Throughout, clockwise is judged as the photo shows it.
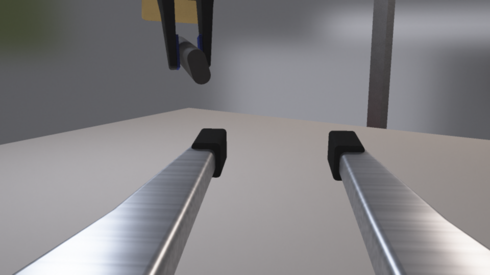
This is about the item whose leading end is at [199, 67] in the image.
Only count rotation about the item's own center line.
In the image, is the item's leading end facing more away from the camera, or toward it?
toward
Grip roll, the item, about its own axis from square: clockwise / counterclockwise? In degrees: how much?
counterclockwise, 16 degrees
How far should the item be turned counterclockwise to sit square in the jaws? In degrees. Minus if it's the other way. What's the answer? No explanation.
-16
